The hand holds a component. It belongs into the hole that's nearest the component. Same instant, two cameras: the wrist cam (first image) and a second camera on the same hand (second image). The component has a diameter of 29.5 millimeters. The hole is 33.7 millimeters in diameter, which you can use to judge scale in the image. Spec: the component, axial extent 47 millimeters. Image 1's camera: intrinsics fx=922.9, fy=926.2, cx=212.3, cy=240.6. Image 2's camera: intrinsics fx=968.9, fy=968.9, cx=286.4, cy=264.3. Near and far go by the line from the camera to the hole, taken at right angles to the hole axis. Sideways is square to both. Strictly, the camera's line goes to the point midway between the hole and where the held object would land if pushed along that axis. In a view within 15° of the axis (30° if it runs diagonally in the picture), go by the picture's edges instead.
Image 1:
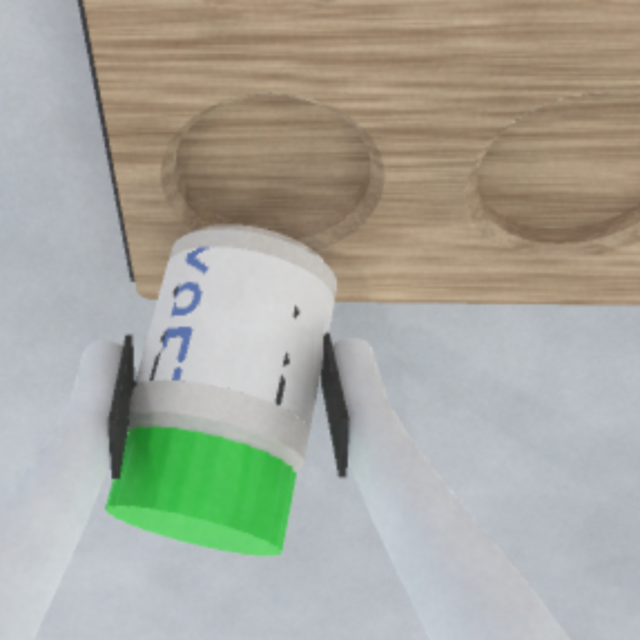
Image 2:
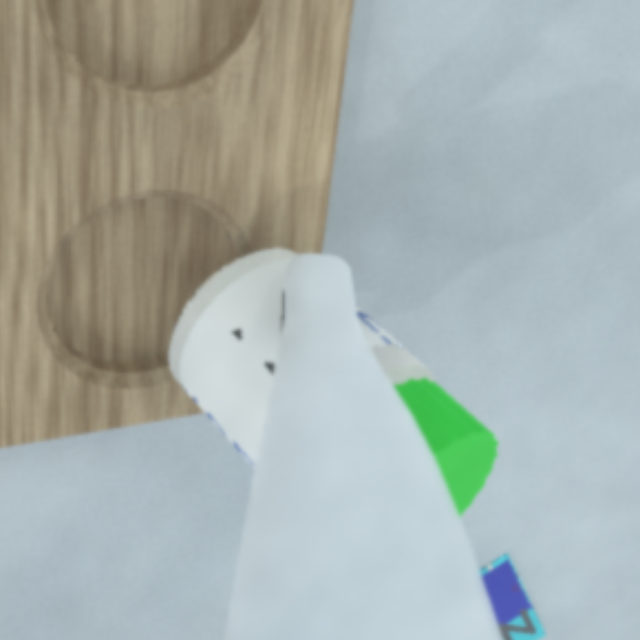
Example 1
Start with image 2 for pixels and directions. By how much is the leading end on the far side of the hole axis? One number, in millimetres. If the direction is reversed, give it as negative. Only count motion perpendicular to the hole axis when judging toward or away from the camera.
+9.6
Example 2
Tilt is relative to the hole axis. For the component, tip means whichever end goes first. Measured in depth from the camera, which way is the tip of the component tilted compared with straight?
Toward the camera
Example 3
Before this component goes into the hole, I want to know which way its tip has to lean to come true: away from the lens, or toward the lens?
Away from the lens
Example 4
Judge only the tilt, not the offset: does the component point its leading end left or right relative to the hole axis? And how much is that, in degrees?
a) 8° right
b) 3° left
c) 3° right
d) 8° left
d
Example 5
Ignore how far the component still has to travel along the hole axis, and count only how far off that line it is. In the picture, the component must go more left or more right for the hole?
More left
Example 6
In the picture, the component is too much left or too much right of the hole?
Too much right
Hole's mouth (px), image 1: (271, 182)
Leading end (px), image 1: (255, 260)
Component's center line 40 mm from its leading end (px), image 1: (203, 486)
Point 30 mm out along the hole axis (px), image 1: (267, 323)
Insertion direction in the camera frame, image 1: [0.06, -0.73, 0.68]
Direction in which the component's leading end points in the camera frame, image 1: [0.23, -0.88, 0.42]
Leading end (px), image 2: (236, 315)
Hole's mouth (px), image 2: (150, 293)
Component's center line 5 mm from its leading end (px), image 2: (253, 332)
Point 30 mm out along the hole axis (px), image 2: (211, 391)
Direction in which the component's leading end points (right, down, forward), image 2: [-0.61, -0.55, 0.57]
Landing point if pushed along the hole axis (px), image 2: (224, 299)
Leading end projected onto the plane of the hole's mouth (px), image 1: (256, 237)
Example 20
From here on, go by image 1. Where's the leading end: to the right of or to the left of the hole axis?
Left
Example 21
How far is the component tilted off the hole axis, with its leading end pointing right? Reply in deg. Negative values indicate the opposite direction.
+10
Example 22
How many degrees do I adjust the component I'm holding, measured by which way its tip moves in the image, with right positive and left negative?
-10°
